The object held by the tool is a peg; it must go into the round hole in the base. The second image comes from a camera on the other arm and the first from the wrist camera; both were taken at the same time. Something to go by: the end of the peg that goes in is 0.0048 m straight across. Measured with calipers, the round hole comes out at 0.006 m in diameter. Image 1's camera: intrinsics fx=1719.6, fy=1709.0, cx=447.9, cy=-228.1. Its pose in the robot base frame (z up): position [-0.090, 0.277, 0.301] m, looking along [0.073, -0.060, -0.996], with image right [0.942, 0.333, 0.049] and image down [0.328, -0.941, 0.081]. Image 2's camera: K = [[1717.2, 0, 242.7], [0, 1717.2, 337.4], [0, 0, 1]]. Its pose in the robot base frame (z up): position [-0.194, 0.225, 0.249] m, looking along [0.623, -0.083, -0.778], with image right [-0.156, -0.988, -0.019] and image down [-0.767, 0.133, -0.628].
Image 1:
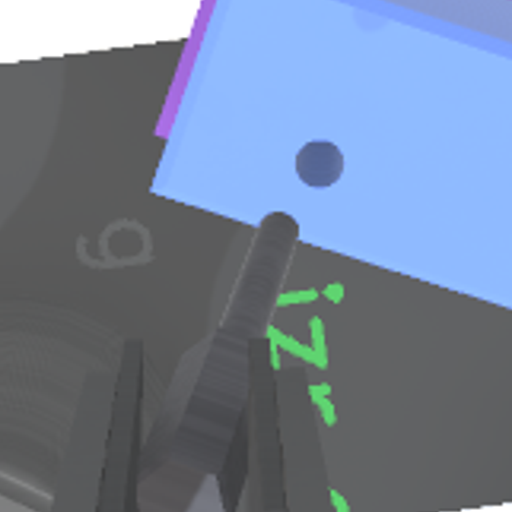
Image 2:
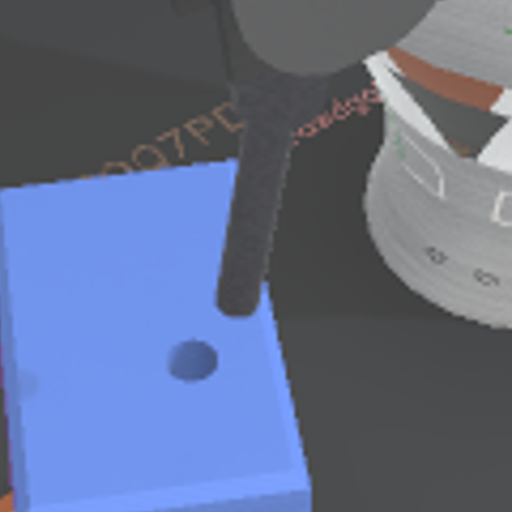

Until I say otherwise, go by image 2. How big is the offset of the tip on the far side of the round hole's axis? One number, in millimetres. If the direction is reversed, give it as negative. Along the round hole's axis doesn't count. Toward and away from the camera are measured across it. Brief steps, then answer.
Image 2: tip at [236, 300], round hole at [191, 360]
Image 1: tip at [278, 231], round hole at [319, 163]
Let g be the gap along the axis, d the offset away from image 2's camera, and s the offset to the right in image 2
s ≈ 5.3 mm
In image 2 it looks 6.0 mm out along the axis: 0.62 g + 0.79 d - 0.02 s = 6.0
In image 1 it looks -4.0 mm across the axis (right is positive): 0.94 d - 0.35 s = -4.0
Solving: g = 12.8 mm, d = -2.3 mm
Final answer: -2.3
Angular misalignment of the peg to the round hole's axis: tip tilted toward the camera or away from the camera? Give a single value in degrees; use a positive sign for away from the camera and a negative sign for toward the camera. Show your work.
Tip at [236, 300]
30 mm back along its center line: [273, 105]
If it were straight, that would be at [229, 92]
The difference has a component of 13.0 px toward the camera
At about 7.46 px/mm, that's 13.0 / 7.46 = 1.7 mm
Its back end leans asin(1.7 / 30) = 3° that way, so its tip points away from the camera
Final answer: 3
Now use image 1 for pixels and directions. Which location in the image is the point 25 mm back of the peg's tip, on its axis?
[239, 340]
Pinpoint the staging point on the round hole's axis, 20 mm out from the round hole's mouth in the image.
[314, 219]
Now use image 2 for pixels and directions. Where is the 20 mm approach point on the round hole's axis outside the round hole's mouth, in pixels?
[183, 241]
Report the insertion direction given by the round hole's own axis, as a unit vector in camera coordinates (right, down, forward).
[0.02, 0.63, 0.78]
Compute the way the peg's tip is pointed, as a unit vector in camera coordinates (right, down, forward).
[-0.11, 0.58, 0.80]
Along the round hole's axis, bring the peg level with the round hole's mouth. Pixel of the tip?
[239, 374]
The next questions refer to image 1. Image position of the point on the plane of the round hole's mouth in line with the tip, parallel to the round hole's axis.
[283, 194]
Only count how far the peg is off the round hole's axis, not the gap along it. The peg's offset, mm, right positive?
-3.9 mm
